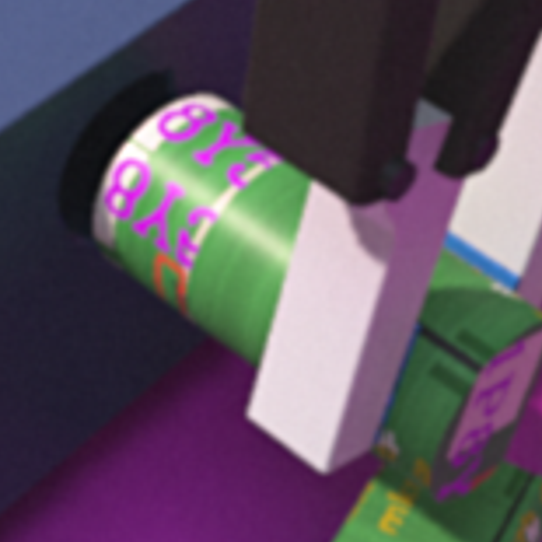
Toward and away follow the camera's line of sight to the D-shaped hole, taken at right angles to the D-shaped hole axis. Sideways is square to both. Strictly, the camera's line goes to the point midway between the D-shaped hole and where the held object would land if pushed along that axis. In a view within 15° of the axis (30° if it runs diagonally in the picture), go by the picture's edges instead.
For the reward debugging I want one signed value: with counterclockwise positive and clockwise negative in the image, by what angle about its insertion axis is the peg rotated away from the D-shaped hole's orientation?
-26°
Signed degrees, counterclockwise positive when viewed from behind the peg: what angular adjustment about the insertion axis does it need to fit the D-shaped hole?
+26
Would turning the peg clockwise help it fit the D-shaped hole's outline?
No.
